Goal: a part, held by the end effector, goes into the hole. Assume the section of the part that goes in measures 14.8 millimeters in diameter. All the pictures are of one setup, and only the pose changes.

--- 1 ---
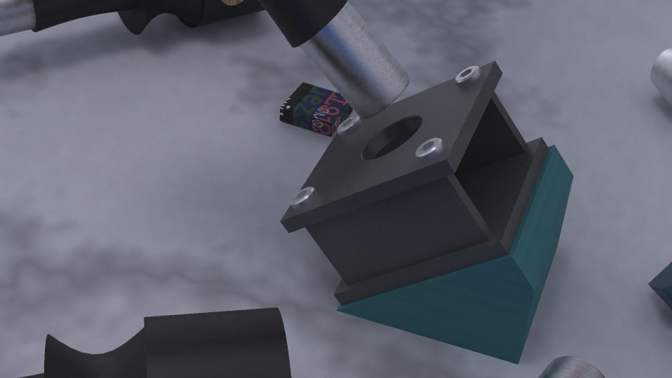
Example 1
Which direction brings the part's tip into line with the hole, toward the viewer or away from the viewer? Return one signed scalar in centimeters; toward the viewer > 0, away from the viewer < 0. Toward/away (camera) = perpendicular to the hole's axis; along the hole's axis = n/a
-0.88
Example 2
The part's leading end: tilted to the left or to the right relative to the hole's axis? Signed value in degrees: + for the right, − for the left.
+7
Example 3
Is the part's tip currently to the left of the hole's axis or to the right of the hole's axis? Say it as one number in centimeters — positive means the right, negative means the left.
+0.41

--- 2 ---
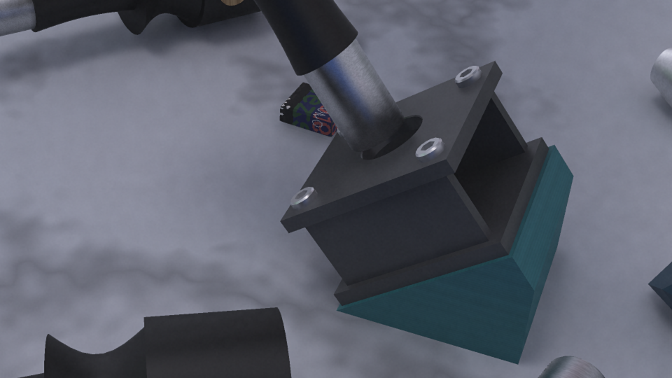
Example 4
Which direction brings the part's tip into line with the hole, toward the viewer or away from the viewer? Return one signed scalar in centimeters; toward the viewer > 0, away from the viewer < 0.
-0.10
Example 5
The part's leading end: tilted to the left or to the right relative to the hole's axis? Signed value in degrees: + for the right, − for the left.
-1
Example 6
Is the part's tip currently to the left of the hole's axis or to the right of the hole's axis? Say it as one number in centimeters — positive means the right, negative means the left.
-0.21

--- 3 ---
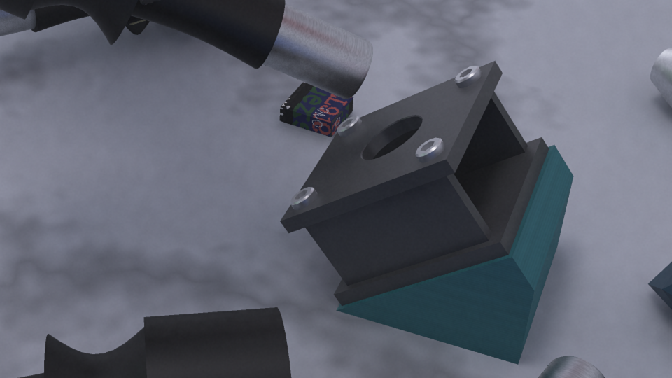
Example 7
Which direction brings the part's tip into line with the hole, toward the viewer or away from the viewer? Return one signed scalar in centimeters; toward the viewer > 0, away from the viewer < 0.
+0.11
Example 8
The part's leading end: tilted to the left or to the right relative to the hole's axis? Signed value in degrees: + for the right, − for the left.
+31
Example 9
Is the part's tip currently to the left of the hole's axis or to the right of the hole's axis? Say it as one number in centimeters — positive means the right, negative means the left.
+0.22

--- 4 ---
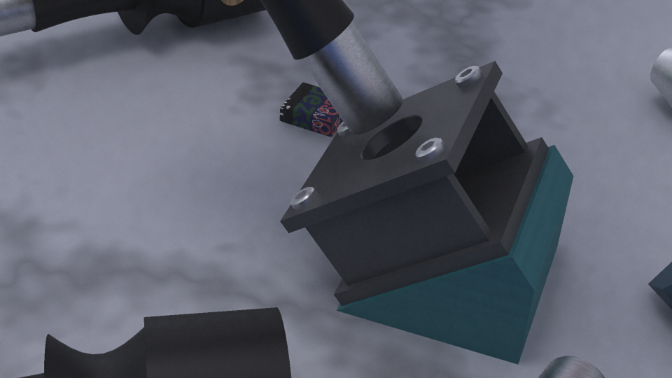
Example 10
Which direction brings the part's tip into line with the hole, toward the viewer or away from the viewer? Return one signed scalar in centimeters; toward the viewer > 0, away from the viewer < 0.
0.00
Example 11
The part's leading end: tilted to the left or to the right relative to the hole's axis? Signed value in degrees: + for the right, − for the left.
0
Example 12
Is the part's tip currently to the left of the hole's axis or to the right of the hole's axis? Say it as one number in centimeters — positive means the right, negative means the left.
0.00

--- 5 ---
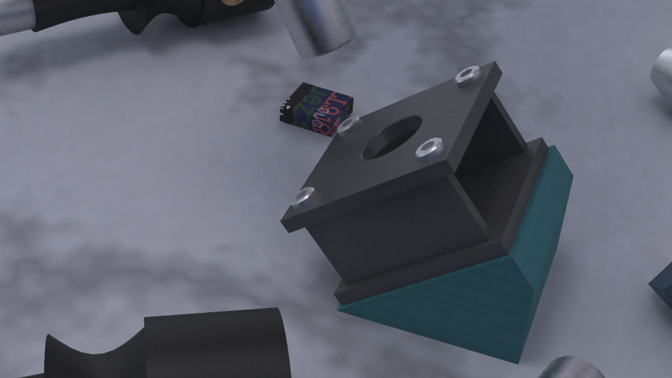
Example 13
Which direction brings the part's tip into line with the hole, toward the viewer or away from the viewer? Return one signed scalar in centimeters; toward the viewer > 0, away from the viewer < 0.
+0.24
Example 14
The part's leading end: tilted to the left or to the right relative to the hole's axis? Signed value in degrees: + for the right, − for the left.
-10
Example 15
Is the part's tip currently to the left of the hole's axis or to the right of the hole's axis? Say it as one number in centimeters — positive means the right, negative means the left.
-0.02

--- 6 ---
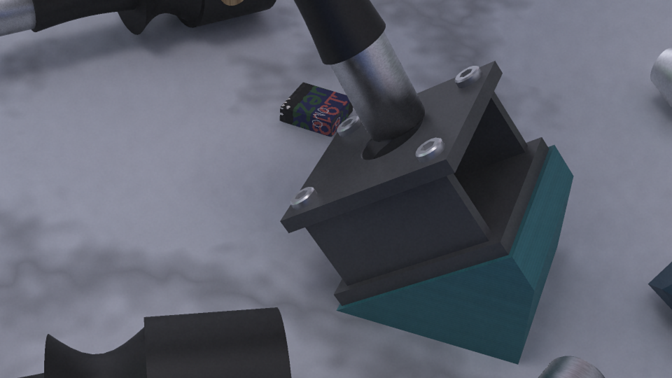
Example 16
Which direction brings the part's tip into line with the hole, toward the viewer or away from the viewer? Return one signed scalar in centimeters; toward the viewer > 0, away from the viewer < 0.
+0.14
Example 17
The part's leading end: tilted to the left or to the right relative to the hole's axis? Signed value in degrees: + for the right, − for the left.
-5
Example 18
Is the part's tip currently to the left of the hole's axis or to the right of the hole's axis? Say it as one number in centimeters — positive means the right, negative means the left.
+0.30
